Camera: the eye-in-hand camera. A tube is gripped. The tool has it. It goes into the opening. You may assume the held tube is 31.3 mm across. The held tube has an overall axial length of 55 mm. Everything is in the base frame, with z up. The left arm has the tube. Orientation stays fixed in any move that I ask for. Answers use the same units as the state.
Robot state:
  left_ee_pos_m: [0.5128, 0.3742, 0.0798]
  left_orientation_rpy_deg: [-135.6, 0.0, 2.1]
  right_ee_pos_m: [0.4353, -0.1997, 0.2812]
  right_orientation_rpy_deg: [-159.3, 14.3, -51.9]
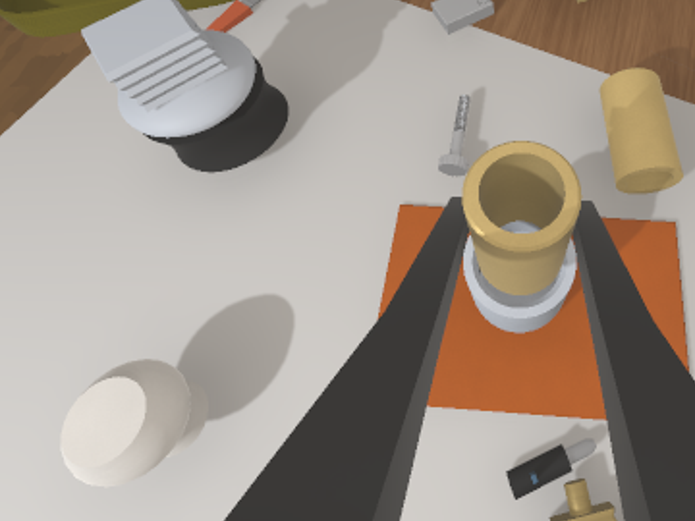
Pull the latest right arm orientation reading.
[-159.3, 14.3, -51.9]

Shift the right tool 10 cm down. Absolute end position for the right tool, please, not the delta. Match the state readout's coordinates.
[0.4353, -0.1997, 0.1812]
